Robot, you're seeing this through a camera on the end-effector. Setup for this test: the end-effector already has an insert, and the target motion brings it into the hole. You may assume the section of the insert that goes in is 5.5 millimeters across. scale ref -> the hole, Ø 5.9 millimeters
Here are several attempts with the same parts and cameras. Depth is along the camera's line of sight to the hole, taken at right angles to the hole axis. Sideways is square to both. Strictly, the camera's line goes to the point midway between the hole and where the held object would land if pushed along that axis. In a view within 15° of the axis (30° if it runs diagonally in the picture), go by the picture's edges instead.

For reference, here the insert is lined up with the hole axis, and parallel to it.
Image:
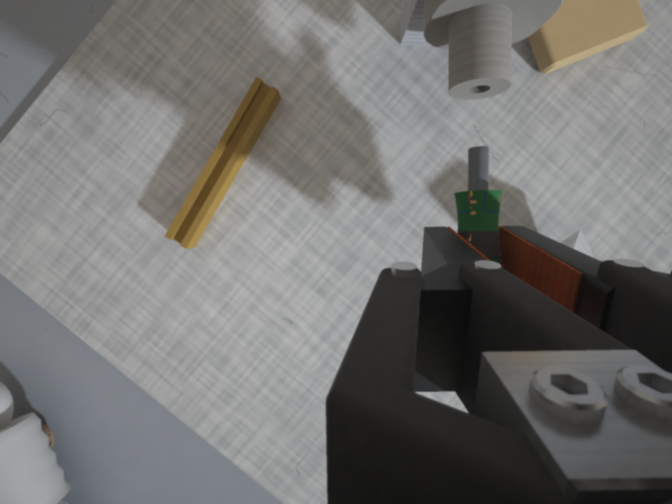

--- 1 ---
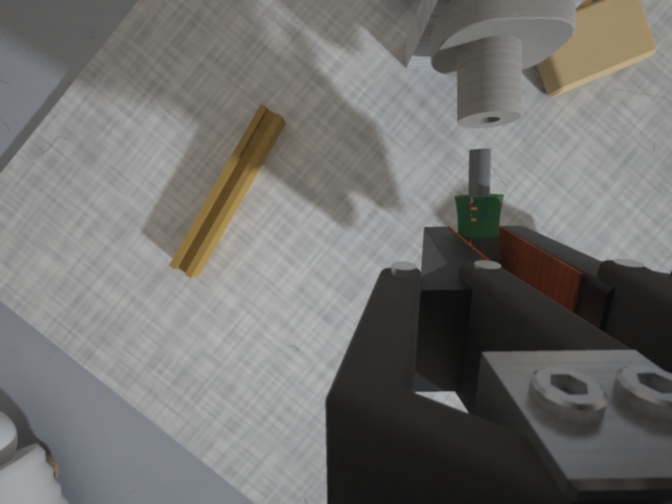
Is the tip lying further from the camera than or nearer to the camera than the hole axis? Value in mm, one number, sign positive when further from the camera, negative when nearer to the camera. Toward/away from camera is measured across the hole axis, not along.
-3
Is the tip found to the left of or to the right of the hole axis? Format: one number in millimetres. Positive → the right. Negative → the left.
-2
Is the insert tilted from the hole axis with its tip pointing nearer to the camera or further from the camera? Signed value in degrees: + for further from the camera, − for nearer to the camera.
-9
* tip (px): (480,149)
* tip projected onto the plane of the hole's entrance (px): (480,117)
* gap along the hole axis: 8 mm

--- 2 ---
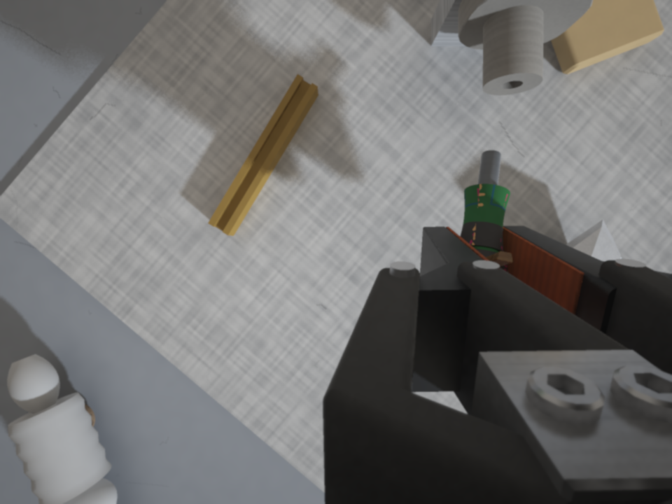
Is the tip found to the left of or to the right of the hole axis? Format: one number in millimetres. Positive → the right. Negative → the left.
-5
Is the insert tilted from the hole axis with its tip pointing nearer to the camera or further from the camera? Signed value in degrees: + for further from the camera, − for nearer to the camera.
16
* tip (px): (491,154)
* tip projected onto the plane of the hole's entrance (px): (491,85)
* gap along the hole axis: 20 mm
